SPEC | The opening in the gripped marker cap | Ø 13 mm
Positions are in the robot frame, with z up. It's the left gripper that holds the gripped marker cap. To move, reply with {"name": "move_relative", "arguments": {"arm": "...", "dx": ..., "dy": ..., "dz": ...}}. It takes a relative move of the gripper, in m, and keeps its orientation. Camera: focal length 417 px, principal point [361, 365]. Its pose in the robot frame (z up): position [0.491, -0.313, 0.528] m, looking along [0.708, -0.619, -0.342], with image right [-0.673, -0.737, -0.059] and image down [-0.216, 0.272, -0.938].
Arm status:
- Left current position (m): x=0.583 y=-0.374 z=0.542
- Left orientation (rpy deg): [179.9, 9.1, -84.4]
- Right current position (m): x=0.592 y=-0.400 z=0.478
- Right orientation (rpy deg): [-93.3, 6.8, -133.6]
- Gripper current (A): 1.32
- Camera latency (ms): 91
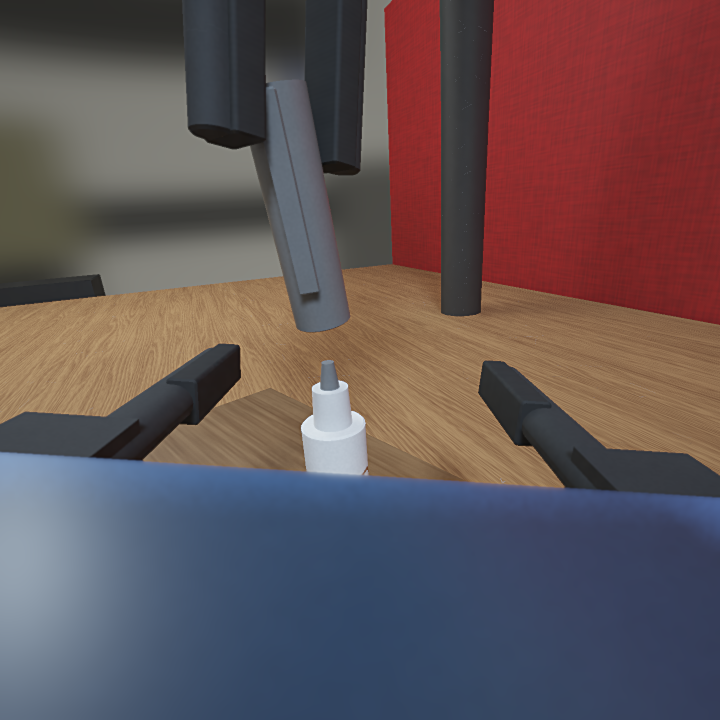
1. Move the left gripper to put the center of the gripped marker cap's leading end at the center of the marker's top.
{"name": "move_relative", "arguments": {"arm": "left", "dx": -0.002, "dy": 0.001, "dz": -0.012}}
